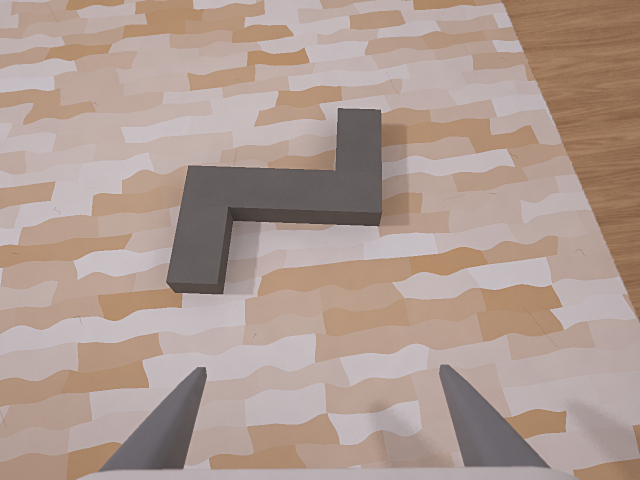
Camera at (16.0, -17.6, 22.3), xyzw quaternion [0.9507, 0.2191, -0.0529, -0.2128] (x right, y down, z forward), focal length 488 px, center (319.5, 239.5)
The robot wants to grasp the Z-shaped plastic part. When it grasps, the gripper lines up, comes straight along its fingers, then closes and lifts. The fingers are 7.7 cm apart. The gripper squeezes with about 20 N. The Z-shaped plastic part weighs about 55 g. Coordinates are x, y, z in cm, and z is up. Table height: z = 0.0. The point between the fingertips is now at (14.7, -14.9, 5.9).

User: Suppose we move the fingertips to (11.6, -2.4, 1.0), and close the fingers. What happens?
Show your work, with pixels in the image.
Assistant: Open fingertips: (301, 147) and (446, 145)
Their height above the table: 1.0 cm
Way in: clear.
The fingers overlap it by 1.0 cm from their tips.
Width at the pads: 2.4 cm
Once gripped, the pads press on it about 5° from head-on.
Weight: about 55 g
Center of mass: (283, 195)
The pads can hold that.
Answer: It's held firmly, and lifts cleanly.
